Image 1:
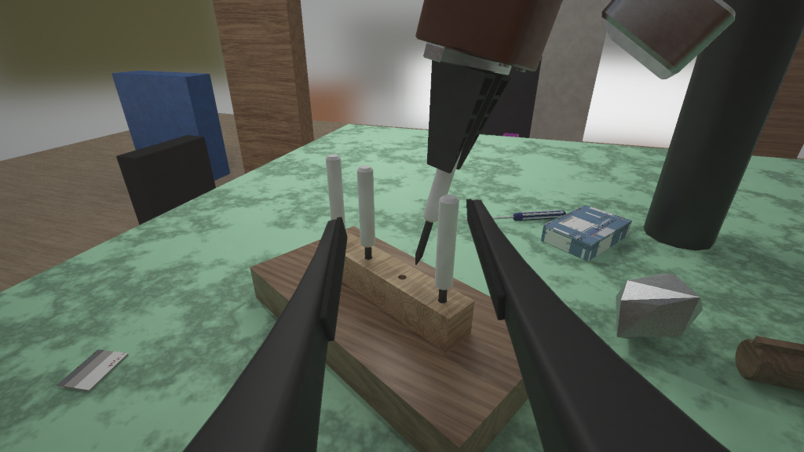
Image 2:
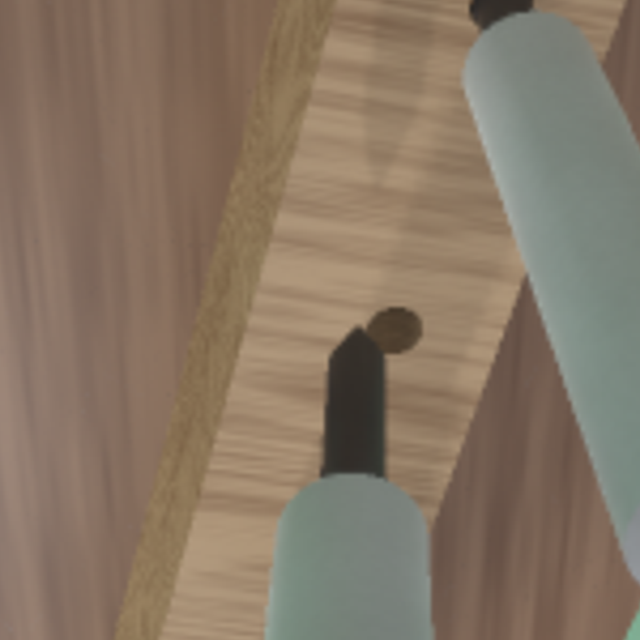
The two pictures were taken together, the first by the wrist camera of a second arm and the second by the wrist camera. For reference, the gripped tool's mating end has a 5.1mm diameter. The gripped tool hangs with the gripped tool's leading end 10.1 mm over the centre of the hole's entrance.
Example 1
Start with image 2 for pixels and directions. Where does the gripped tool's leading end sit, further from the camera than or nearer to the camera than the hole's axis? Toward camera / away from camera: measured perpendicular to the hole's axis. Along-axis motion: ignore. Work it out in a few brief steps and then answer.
Image 2: leading end at (358, 329), hole at (394, 331)
Image 1: leading end at (416, 264), hole at (402, 277)
Let g be the gap along the axis, d the offset away from image 2's camera, and s the offset to the right in image 2
s ≈ -3.3 mm
In image 2 it looks -0.9 mm out along the axis: 0.6 g + 0.8 d + 0.01 s = -0.9
In image 1 it looks 9.1 mm across the axis (right is positive): -0.94 d - 0.35 s = 9.1
Solving: g = 9.8 mm, d = -8.5 mm
Answer: nearer
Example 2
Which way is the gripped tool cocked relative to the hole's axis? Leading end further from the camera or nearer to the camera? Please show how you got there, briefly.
If it were straight, the gripped tool would be seen about 36° from end-on
It's seen about 24° from end-on
Its tail end leans 36 - 24 = 12° nearer to the camera, so its leading end points further from the camera
Answer: further
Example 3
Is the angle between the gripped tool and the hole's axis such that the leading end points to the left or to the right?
right
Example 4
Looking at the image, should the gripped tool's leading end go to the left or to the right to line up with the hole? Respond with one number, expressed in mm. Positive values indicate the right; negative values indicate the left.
3.3
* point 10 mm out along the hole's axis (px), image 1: (402, 264)
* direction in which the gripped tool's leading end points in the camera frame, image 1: [-0.24, 0.87, 0.44]
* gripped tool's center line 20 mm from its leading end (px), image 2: (355, 432)
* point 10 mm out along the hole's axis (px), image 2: (408, 393)
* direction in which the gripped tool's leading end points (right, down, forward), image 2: [0.00, -0.37, 0.93]
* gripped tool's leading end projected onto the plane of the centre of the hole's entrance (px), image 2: (346, 267)
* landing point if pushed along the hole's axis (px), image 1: (415, 277)
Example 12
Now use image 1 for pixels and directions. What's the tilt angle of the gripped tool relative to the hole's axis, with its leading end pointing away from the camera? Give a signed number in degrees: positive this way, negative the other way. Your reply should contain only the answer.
-1
